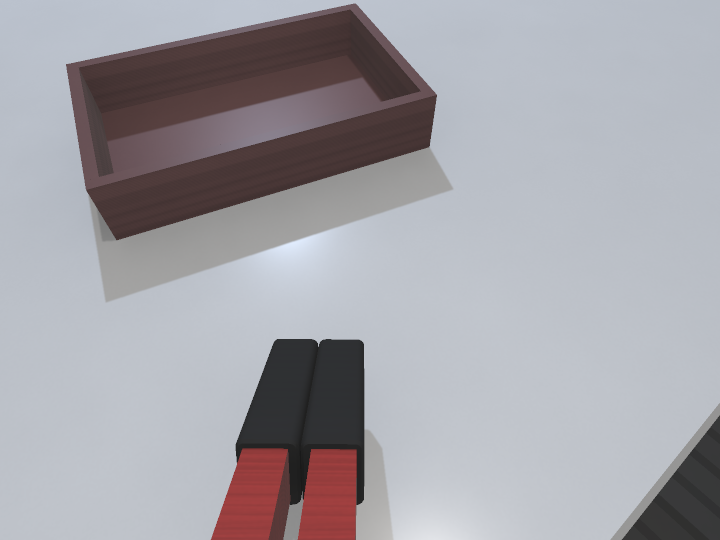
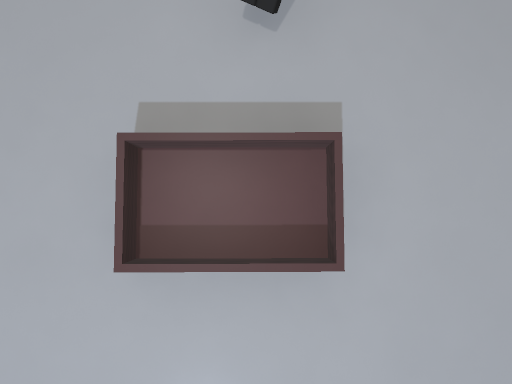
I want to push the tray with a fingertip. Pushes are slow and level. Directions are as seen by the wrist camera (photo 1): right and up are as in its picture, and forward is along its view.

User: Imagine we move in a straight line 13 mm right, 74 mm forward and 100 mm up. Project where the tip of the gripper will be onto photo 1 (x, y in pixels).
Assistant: [368, 70]

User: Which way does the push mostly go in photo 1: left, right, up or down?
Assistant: up

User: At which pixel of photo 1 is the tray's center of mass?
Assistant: [253, 115]

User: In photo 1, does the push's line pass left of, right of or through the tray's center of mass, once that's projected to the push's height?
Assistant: Right of it

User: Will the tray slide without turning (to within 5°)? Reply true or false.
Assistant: false

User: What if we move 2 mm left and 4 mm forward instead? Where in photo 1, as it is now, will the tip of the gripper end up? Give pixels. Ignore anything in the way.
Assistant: [312, 360]

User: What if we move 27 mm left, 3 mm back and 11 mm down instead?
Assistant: [203, 410]

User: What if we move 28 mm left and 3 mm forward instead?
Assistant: [206, 361]

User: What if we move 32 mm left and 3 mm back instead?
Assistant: [182, 365]

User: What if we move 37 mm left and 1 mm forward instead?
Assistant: [166, 362]

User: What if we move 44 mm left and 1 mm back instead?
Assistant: [134, 364]
